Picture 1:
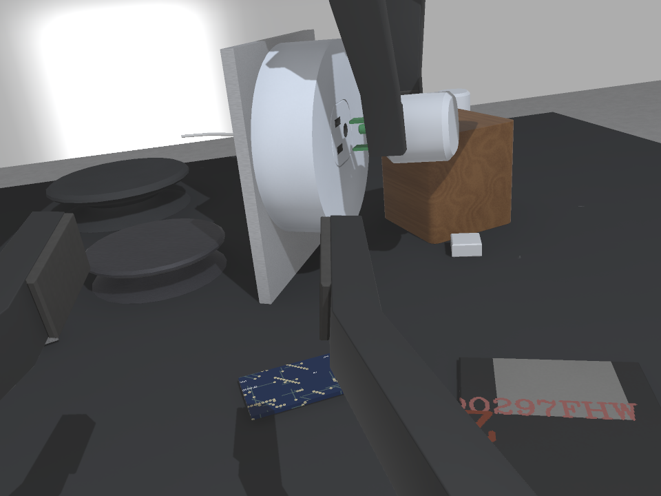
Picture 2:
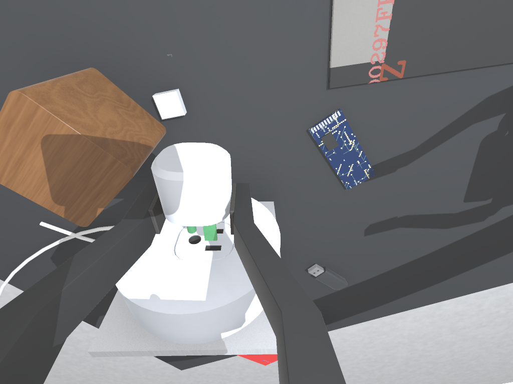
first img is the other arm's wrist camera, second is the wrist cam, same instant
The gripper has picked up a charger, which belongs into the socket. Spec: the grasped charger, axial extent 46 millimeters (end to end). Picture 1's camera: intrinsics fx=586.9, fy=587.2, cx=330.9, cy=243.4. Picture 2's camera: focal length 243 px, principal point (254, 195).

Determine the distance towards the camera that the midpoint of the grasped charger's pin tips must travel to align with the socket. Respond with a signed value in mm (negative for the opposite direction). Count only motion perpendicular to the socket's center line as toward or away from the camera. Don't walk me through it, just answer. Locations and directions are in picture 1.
0

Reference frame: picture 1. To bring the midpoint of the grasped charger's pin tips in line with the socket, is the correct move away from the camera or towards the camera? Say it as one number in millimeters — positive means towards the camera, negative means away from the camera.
0

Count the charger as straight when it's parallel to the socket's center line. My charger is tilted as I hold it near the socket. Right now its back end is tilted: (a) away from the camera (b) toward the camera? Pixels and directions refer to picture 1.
b

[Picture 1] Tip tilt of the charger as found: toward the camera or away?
As found, the tip is tilted 2° away from the camera.

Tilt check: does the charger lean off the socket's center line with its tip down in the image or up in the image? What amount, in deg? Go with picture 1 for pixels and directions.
Down, 3 deg

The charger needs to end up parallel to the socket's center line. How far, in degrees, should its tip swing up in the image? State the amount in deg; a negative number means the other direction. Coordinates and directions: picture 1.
3
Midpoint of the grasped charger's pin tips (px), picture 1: (355, 132)
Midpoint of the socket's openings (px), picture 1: (342, 133)
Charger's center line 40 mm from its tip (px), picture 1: (440, 126)
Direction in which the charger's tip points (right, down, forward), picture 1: [-0.93, 0.00, 0.36]
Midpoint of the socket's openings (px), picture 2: (205, 239)
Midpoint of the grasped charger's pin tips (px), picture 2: (203, 230)
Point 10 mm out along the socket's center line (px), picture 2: (203, 226)
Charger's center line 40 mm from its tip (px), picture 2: (193, 168)
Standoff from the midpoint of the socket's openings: 7 mm
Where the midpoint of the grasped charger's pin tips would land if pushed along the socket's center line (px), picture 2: (204, 239)
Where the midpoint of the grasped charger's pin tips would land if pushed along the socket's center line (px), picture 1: (342, 132)

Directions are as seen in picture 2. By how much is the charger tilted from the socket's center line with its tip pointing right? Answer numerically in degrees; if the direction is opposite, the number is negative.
-1
